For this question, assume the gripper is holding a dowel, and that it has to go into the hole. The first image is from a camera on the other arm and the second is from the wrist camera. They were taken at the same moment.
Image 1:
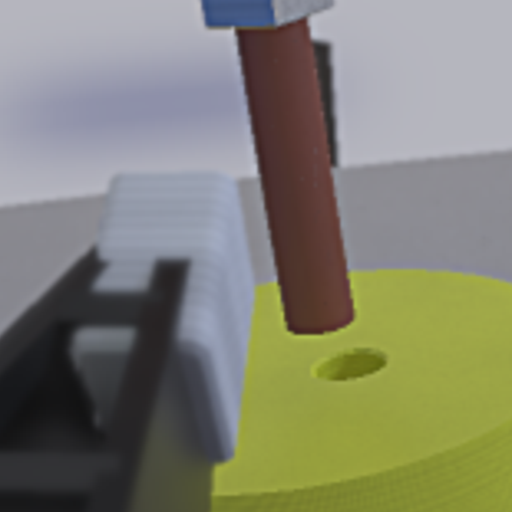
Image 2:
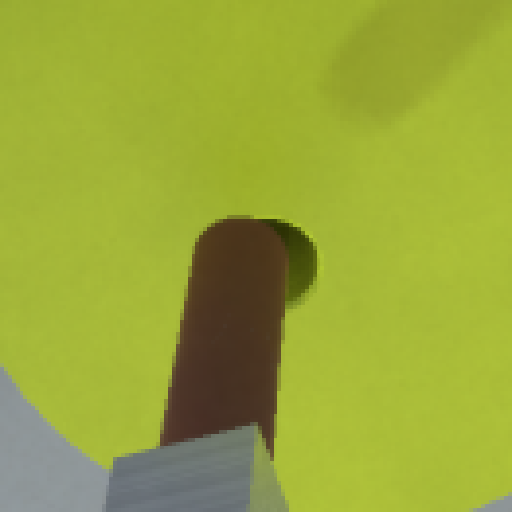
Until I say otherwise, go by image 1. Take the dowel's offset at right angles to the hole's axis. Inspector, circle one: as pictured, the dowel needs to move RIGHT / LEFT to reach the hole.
Right
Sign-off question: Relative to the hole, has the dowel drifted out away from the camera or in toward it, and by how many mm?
In toward the camera, 5.8 mm
